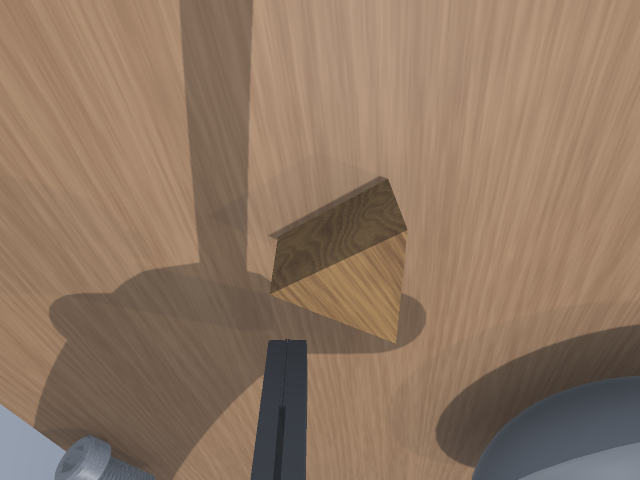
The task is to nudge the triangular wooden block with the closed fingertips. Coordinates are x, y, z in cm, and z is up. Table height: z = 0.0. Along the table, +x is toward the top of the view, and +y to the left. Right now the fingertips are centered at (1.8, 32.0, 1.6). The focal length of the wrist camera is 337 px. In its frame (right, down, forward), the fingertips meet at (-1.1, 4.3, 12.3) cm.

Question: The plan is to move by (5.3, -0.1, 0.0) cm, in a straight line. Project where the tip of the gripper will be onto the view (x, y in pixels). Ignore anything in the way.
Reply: (282, 240)

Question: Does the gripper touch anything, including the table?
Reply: Yes.

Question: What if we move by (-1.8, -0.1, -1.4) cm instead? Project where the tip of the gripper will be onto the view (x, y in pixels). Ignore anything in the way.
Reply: (294, 352)

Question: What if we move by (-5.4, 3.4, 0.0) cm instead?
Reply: (220, 426)

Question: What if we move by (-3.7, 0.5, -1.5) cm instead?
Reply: (284, 375)

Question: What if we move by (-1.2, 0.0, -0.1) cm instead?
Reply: (290, 373)

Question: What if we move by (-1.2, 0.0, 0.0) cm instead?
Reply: (291, 375)
